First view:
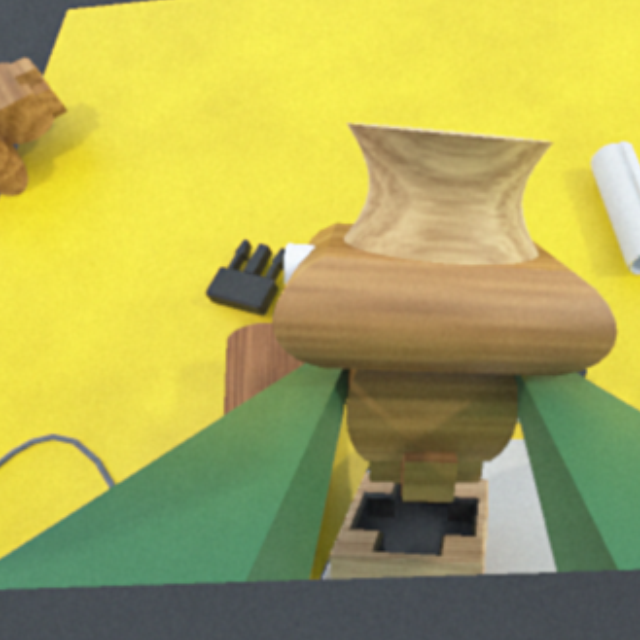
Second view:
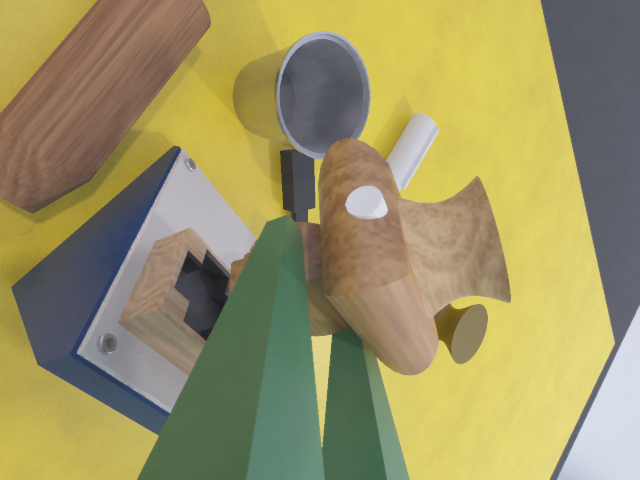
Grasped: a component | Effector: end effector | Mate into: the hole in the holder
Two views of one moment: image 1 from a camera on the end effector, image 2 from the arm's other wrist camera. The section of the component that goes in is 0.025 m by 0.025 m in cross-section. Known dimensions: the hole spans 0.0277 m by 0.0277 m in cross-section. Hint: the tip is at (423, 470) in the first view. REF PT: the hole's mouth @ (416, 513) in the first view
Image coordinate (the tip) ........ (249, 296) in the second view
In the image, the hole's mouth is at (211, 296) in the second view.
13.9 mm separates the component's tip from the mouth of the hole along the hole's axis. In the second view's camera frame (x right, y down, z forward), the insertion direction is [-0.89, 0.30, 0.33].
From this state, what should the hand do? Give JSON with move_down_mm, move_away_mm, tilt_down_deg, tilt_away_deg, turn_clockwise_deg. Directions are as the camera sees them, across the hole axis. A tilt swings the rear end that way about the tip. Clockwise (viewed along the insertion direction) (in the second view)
{"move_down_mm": -3.6, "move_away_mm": 0.4, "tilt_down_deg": -4, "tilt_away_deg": -4, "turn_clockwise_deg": 12}
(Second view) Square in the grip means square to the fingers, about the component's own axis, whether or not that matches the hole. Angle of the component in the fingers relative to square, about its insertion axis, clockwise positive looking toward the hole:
-5°
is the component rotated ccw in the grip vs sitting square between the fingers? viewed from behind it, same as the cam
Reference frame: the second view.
yes
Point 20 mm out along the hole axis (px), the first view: (414, 440)
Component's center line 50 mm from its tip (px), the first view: (441, 253)
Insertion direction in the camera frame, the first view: [0.01, 0.93, 0.37]
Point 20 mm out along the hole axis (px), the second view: (263, 279)
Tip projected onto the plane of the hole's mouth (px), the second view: (213, 307)
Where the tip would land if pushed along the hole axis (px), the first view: (424, 520)
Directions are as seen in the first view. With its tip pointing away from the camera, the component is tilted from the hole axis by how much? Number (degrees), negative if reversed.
+1
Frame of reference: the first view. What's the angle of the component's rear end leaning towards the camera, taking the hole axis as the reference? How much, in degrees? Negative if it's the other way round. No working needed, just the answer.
+1
